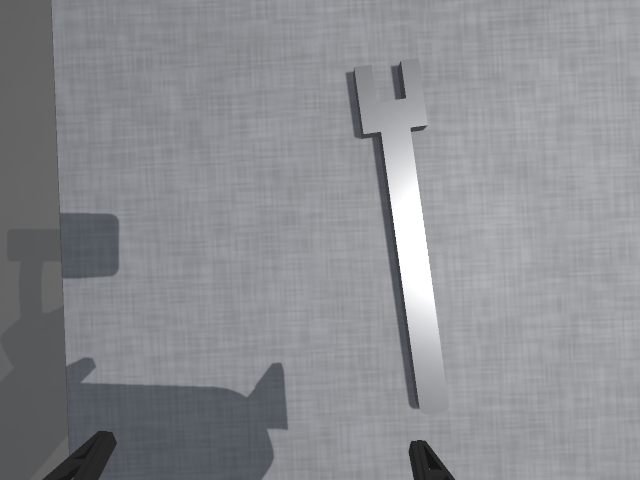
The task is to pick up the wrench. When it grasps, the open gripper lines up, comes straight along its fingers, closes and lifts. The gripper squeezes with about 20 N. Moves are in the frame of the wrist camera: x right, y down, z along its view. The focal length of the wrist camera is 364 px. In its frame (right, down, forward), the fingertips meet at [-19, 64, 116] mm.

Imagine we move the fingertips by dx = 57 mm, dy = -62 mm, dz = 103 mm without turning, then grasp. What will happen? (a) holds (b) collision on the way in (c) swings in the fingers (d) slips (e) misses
a

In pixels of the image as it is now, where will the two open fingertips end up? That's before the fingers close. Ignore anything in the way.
[306, 241] and [462, 245]

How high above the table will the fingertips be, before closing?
9 mm
